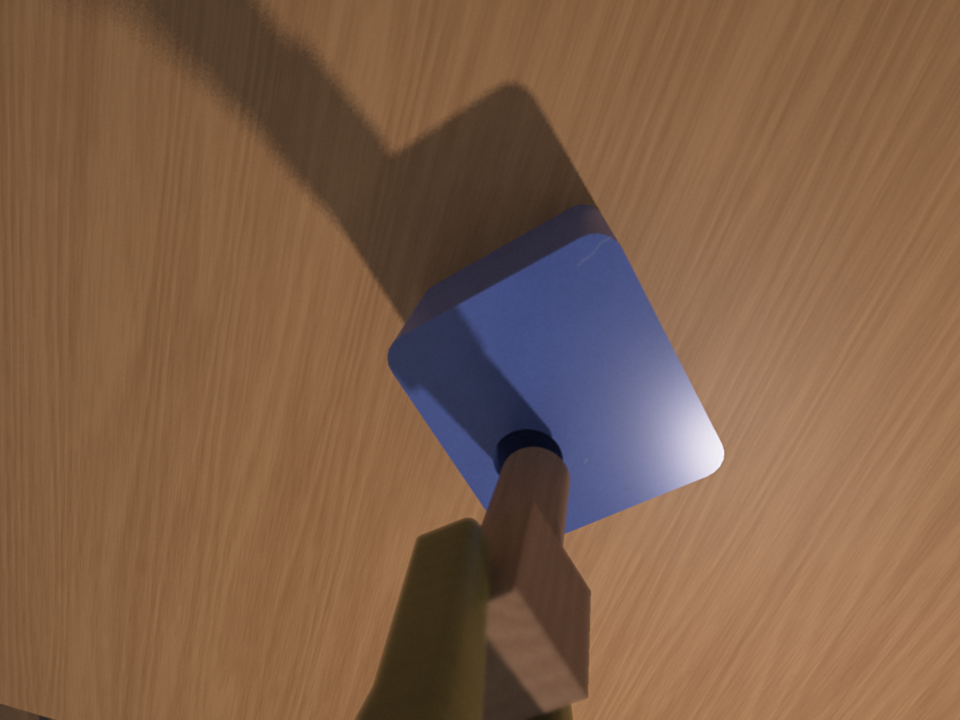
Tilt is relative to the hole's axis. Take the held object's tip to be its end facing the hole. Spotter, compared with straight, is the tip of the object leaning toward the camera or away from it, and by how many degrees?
Away from the camera, 7°
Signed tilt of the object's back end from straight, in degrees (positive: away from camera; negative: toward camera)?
-7°
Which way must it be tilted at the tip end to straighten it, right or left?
left
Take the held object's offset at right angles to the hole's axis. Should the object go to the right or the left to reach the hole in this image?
The left
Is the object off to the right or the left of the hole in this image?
The right
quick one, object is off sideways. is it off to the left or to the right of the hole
to the right
